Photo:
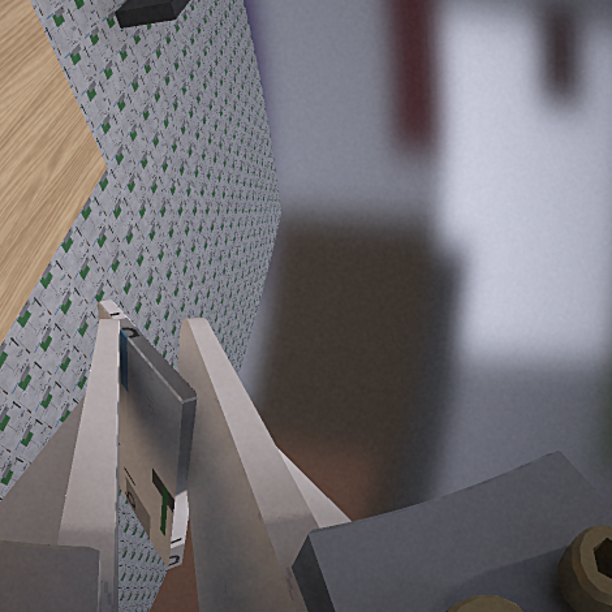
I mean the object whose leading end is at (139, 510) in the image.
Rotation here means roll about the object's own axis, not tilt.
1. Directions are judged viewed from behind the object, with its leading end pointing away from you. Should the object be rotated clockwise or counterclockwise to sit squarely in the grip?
Clockwise

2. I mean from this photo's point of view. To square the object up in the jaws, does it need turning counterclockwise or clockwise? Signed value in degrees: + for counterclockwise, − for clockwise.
-22

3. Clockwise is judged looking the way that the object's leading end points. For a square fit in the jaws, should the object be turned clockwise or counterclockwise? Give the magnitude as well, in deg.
22° clockwise
